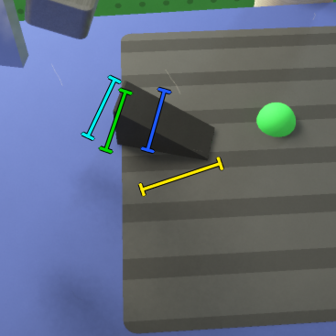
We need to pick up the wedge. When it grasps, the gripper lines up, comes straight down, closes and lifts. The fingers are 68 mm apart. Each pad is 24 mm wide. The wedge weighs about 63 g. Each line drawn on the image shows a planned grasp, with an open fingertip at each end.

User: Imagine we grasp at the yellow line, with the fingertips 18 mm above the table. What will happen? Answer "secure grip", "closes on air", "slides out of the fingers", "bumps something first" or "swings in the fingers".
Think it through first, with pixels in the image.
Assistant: Open fingertips: (142, 189) and (220, 163)
Way in: clear.
Between the pads: nothing. They close 24 mm to the side of it.
Answer: closes on air
